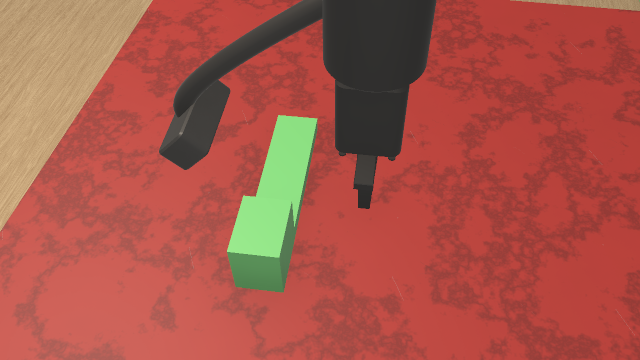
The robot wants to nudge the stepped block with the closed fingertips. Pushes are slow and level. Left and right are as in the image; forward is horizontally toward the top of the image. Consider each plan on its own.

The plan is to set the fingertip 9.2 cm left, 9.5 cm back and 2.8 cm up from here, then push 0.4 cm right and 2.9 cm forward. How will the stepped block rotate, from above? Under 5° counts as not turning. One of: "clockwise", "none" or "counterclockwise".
none

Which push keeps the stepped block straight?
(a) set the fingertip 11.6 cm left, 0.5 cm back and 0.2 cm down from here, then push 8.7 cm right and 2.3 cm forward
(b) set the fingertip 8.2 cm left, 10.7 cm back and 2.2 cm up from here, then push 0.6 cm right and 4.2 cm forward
(b)

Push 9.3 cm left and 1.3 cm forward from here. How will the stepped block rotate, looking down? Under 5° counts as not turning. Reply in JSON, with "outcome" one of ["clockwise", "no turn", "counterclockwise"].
{"outcome": "counterclockwise"}

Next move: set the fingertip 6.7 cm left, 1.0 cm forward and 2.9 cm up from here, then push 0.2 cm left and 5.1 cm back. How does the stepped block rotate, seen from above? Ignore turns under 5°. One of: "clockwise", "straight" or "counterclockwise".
straight

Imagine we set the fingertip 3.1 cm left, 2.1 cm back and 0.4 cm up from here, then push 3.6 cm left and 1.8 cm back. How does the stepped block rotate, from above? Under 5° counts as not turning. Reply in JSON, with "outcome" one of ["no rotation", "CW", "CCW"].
{"outcome": "CW"}

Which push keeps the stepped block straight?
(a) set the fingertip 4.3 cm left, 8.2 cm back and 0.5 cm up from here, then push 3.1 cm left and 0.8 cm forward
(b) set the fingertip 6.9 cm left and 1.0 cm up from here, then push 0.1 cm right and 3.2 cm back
(b)
